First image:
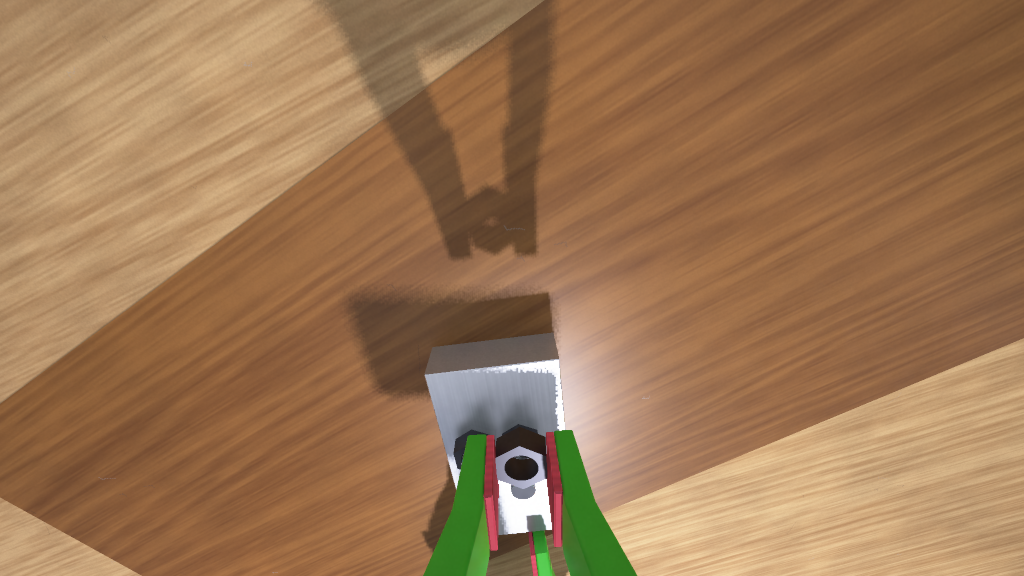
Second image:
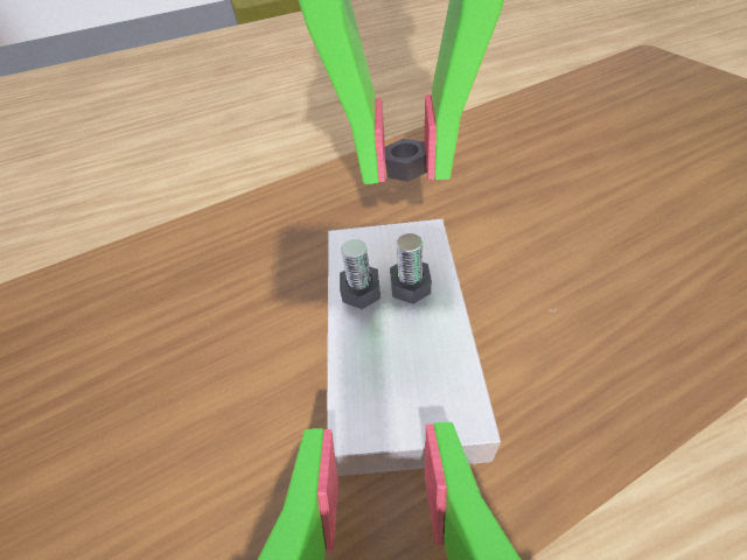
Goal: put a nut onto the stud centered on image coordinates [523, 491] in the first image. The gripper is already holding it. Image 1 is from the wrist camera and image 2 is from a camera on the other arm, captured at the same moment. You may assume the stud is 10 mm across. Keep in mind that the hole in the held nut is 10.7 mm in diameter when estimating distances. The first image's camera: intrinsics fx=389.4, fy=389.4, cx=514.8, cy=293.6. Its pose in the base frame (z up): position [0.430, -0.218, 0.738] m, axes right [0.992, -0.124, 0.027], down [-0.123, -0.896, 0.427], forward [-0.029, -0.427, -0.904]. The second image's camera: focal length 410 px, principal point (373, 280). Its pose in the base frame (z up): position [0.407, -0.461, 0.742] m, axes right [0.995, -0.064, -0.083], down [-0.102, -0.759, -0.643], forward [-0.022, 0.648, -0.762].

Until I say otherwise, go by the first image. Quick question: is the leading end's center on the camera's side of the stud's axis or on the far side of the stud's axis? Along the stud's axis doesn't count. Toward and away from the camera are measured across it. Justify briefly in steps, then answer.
The first image: leading end at (521, 447), stud at (523, 491)
The second image: leading end at (406, 169), stud at (409, 241)
Let g be the gap along the axis, d the offset away from the first image's camera, and s the offset to the right in the first image
s ≈ 0.2 mm
In the first image it looks -13.1 mm out along the axis: 0.79 g + 0.61 d = -13.1
In the second image it looks 29.5 mm out along the axis: 0.71 g - 0.7 d + 0.02 s = 29.5
Solving: g = 8.9 mm, d = -33.1 mm
=> Camera's side
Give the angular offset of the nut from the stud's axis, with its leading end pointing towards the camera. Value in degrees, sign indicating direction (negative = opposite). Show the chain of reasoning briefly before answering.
Leading end at (521, 447)
10 mm back along its center line: (521, 472)
If it were straight, that would be at (523, 472)
The difference has a component of 0.5 px towards the camera
At about 2.28 px/mm, that's 0.5 / 2.28 = 0.2 mm
Its rear end leans asin(0.2 / 10) = 1° that way, so its leading end points away from the camera
=> -1
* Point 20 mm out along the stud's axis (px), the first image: (526, 543)
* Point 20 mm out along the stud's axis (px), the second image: (408, 199)
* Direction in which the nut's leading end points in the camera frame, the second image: [0.13, 0.66, 0.74]
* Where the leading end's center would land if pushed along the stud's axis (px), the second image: (406, 186)
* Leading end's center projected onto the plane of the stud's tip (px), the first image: (520, 427)
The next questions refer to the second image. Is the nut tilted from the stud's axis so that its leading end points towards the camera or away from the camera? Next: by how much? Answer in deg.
Towards, 1 degree
